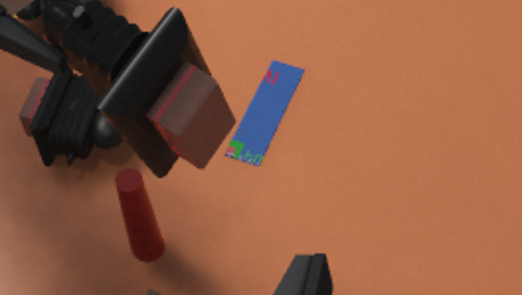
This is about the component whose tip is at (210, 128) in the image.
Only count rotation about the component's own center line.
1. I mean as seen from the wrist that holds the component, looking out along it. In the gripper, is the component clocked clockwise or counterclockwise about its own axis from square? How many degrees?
Clockwise, 21°
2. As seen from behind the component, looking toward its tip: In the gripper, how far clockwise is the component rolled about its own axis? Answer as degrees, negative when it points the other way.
21
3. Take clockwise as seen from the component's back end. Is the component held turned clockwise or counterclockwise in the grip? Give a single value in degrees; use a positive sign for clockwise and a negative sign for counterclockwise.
21
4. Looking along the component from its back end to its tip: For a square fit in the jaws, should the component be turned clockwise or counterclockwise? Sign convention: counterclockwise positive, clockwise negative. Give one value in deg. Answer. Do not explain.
21
